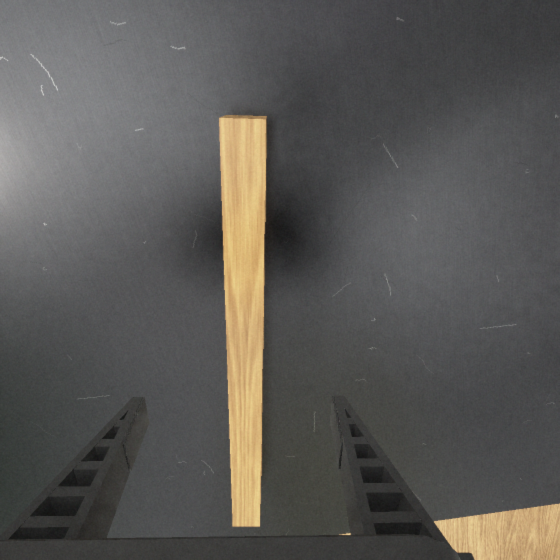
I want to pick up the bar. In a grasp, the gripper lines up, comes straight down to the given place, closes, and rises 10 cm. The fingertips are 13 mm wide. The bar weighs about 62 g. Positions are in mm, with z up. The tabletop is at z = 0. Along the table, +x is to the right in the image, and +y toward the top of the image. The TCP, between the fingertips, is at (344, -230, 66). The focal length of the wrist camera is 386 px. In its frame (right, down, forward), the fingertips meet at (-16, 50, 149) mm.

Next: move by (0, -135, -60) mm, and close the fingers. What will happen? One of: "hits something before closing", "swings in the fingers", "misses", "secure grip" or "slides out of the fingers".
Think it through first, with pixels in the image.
Open fingertips: (203, 496) and (308, 495)
Their height above the table: 7 mm
Way in: clear.
The fingers overlap it by 18 mm from their tips.
Width at the pads: 16 mm
Once gripped, the pads press on it head-on.
Weight: about 62 g
Center of mass: (246, 361), 117 mm horizontally from the middle of where it's gripped
The pads can hold that.
Answer: secure grip
